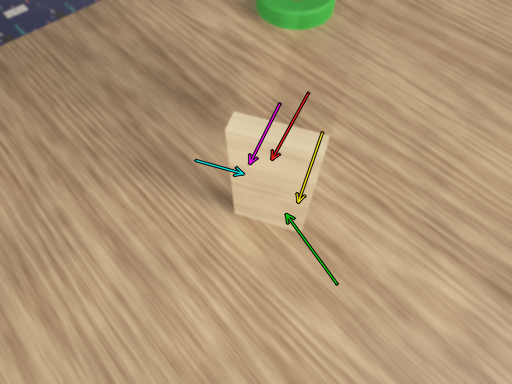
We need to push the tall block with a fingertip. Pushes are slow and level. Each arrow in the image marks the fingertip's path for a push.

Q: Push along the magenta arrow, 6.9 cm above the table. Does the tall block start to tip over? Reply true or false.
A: true
